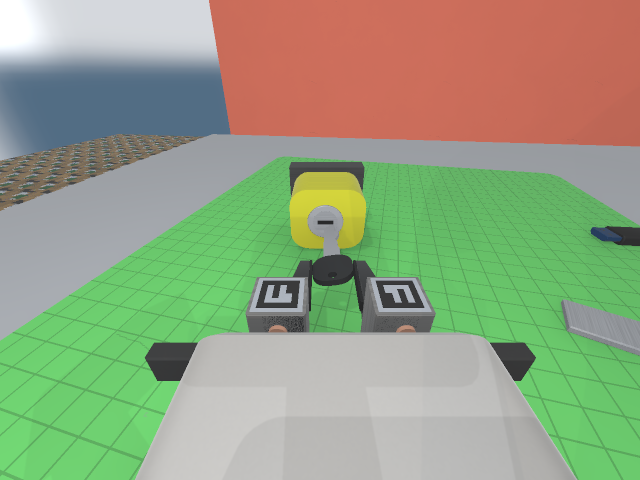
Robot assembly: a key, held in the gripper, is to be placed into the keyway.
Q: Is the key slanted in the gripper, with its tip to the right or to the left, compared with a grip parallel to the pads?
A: right
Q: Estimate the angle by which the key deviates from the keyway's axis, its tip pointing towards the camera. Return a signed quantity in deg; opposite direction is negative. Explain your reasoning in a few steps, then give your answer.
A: If it were straight, the key would be seen about 29° from end-on
It's seen about 29° from end-on
Its rear end leans 29 - 29 = 0°
Final answer: 0
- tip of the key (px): x=332, y=226
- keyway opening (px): x=325, y=222
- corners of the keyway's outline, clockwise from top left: x=317, y=220, x=333, y=220, x=333, y=224, x=317, y=224
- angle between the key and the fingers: 2°
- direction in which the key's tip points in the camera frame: [0.03, -0.52, 0.85]
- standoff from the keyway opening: 4.9 mm
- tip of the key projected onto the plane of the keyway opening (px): x=331, y=222
